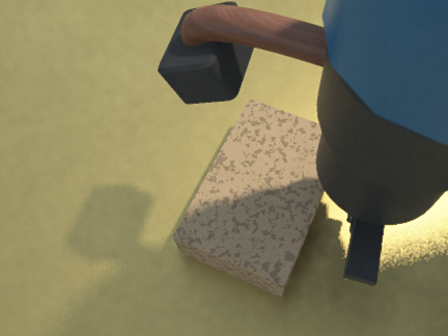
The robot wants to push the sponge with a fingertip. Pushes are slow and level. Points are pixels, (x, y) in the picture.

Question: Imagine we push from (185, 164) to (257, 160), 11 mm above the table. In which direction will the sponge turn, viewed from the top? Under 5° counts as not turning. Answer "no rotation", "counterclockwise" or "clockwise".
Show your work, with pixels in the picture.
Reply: In the picture, it goes mostly right.
The center of mass is at (264, 191).
The push's line passes above the center of mass.
Pushing right, above the center of mass, turns it clockwise.
Answer: clockwise
